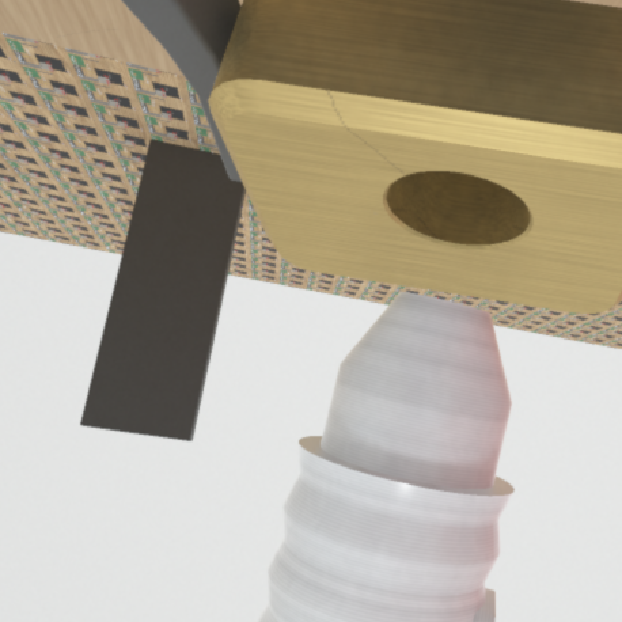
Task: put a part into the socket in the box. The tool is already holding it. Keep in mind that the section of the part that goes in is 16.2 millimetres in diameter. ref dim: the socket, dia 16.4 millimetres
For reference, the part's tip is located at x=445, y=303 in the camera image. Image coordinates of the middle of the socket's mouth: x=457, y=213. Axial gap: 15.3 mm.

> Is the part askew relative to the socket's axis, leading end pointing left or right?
right
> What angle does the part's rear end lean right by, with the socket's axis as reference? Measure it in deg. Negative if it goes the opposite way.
-3
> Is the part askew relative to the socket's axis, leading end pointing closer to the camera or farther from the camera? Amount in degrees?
19 deg closer
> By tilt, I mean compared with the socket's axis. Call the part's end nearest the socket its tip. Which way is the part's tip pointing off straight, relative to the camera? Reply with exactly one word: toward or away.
toward
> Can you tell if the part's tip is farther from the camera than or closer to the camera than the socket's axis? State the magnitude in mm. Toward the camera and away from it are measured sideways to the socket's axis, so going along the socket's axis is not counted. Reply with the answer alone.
11 mm closer
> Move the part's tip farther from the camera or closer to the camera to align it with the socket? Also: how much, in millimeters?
11 mm farther
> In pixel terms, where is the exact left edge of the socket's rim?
x=385, y=199
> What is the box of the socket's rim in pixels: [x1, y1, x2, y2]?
[386, 173, 529, 247]
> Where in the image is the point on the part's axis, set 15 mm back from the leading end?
x=407, y=461
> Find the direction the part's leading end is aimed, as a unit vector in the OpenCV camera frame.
[0.23, -0.97, 0.05]
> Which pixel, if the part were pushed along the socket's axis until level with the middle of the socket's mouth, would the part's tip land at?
x=471, y=164
